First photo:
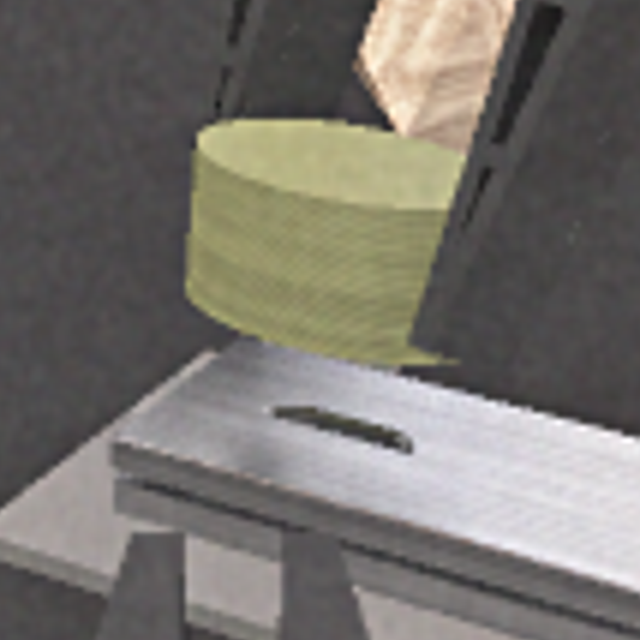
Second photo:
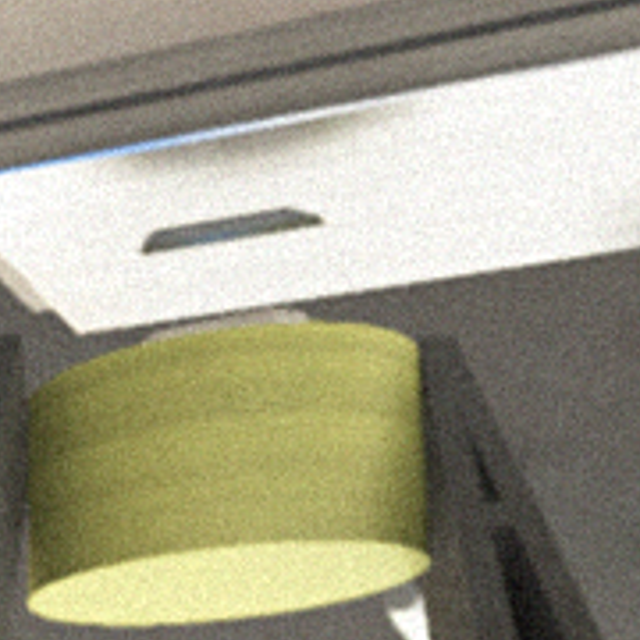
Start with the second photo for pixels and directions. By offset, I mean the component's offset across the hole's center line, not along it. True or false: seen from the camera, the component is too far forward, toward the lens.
False
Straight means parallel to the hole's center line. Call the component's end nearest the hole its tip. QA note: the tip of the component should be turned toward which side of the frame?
Right
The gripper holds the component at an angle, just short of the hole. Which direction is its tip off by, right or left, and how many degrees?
Left, 2 degrees
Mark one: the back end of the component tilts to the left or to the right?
right
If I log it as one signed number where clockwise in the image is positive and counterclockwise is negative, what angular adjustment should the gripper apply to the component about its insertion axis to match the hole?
4°
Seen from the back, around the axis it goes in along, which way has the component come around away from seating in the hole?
Counterclockwise
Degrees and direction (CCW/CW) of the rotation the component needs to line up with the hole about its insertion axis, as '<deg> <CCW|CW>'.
4 CW
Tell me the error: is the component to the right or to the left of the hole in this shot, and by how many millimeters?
To the left, 1 millimeter
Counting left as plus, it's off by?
1 mm
